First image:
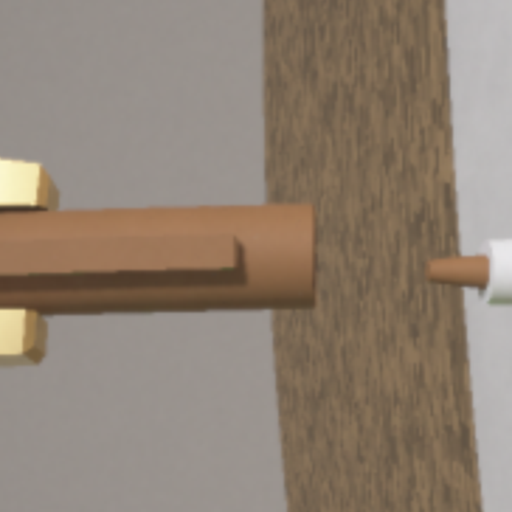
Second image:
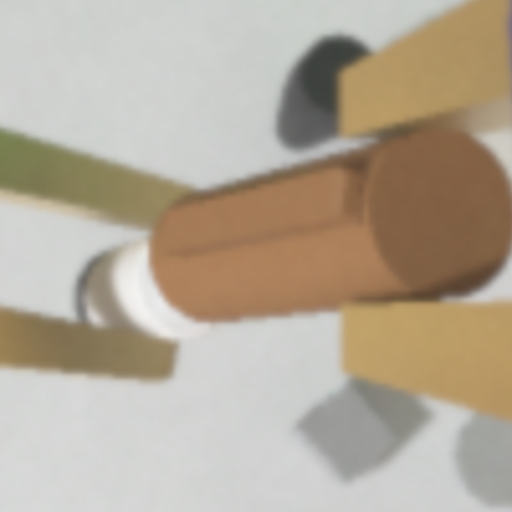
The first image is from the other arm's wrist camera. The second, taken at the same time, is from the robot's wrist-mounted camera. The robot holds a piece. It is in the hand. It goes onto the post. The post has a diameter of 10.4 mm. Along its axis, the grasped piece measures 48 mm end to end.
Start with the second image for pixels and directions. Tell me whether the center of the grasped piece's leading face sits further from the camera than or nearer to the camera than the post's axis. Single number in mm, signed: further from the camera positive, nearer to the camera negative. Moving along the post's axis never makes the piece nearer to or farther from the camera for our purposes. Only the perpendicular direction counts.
-7.6
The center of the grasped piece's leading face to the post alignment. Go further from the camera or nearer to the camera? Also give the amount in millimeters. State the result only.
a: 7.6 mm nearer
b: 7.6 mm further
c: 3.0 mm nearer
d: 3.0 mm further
b
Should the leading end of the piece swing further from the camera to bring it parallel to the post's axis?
Yes
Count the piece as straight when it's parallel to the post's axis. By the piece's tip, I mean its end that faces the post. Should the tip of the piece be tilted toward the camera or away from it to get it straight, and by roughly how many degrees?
Away from the camera, 7°
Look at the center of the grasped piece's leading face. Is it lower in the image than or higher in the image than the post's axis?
Higher
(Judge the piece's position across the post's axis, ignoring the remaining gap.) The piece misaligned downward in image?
No
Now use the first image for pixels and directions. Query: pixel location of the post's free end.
(427,271)
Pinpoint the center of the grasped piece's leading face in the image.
(315,256)
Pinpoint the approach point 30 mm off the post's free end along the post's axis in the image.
(218,268)
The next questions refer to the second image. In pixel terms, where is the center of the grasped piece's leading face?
(210,257)
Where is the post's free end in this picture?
(237,270)
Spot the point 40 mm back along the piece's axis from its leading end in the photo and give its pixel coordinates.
(394,222)
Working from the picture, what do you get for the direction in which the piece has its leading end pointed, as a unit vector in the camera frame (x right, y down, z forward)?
[-0.48, 0.05, 0.87]
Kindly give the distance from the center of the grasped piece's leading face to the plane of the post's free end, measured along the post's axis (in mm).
17.1 mm
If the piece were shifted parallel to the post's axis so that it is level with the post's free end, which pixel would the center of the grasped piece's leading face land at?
(169,268)
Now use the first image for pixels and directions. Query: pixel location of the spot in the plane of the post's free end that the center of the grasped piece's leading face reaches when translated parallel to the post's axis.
(440,258)
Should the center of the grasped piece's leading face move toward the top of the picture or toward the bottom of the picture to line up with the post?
Down
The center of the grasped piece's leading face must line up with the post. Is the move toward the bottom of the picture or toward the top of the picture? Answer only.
Down
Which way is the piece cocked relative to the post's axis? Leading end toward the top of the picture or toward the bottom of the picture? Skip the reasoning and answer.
Up
